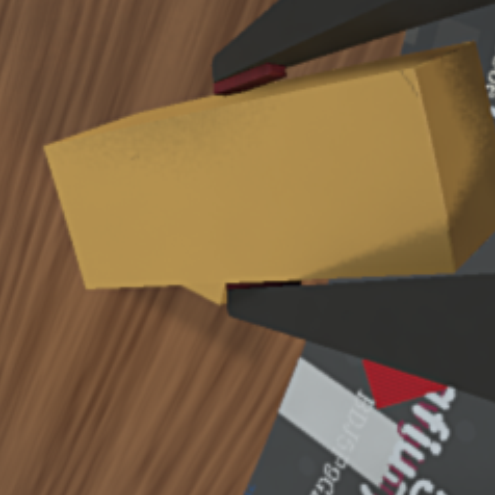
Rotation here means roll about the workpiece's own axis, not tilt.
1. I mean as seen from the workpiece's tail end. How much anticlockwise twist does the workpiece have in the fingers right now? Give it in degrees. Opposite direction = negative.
19.7

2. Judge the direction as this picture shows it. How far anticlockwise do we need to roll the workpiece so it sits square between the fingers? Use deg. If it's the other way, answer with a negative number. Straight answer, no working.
-19.7

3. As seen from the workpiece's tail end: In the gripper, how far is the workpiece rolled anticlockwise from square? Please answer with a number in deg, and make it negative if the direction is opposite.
19.7

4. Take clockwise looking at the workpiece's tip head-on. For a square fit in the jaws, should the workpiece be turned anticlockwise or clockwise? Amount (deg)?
Anticlockwise, 19.7°
